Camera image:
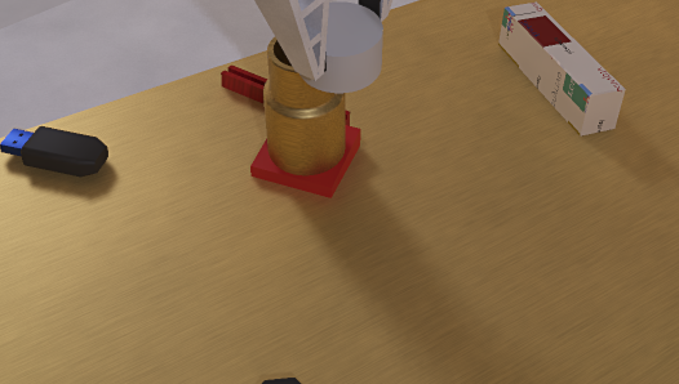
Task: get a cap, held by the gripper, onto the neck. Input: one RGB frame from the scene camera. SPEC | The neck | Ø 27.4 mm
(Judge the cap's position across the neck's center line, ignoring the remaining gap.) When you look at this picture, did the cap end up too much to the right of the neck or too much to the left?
right

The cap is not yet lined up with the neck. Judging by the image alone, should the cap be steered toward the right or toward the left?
Toward the left

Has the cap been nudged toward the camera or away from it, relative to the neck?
Toward it

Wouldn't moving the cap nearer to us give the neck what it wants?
No
